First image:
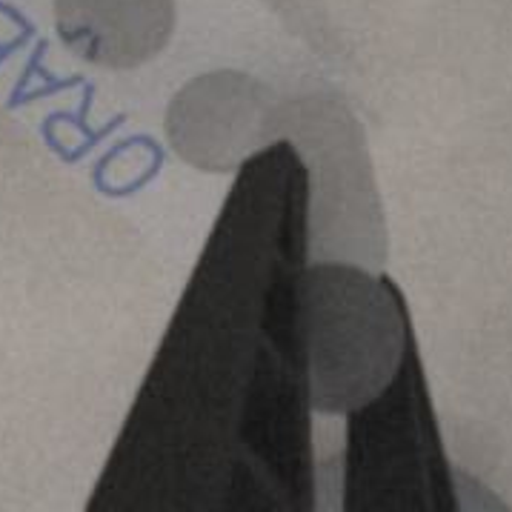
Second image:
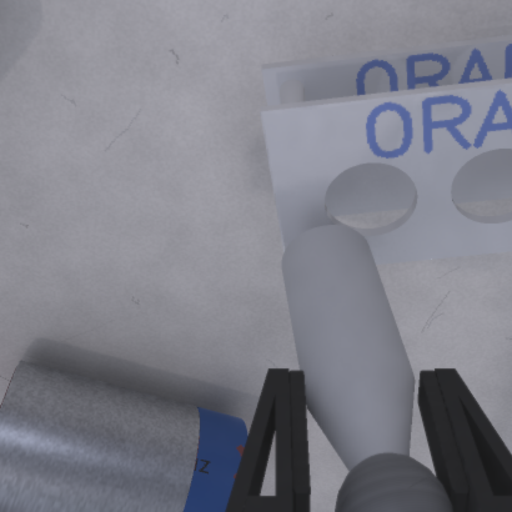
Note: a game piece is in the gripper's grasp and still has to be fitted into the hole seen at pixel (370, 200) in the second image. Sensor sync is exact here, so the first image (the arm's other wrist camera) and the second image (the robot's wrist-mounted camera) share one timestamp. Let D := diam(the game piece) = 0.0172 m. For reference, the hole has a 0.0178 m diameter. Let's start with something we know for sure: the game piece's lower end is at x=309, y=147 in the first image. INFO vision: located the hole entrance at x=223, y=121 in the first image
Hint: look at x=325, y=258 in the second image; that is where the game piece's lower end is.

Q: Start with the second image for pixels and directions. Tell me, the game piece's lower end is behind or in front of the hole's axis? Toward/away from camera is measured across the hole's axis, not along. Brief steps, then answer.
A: The second image: leading end at x=325, y=258, hole at x=370, y=200
The first image: leading end at x=309, y=147, hole at x=223, y=121
Let g be the gap along the axis, d the offset away from the second image's camera, and s the offset to the right in the second image
s ≈ -10.1 mm
In the second image it looks 9.1 mm out along the axis: 0.64 g + 0.77 d + 0.05 s = 9.1
In the first image it looks 5.3 mm out along the axis: 0.5 g - 0.53 d - 0.69 s = 5.3
Solving: g = 5.3 mm, d = 8.1 mm
=> Behind

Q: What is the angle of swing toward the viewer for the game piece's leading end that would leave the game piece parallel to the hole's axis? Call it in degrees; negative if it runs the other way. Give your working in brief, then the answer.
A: If it were straight, the game piece would be seen about 44° from end-on
It's seen about 45° from end-on
Its back end leans 45 - 44 = 1° away from the viewer, so its leading end points toward the viewer
=> -1

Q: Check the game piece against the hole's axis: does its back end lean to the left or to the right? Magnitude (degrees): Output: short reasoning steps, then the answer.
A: Leading end at x=325, y=258
30 mm back along its center line: x=362, y=399
If it were straight, that would be at x=338, y=400
The difference has a component of 23.4 px to the right
At about 6.6 px/mm, that's 23.4 / 6.6 = 3.5 mm
Its back end leans asin(3.5 / 30) = 7° that way, so its leading end points to the left
=> 7° right
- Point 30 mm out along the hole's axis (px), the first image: x=234, y=239
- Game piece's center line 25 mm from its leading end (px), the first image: x=320, y=232
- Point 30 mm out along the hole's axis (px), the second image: x=395, y=327
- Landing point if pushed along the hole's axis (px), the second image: x=323, y=238
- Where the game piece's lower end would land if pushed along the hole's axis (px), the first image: x=305, y=129
